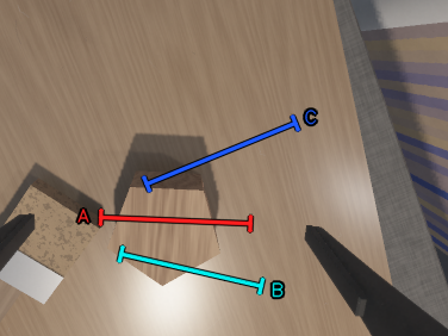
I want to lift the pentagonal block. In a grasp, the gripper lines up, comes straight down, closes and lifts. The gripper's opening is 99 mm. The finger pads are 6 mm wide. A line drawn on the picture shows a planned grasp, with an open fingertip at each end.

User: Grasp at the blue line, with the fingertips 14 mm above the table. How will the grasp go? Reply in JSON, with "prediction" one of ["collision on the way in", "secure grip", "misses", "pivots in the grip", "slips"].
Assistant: {"prediction": "collision on the way in"}
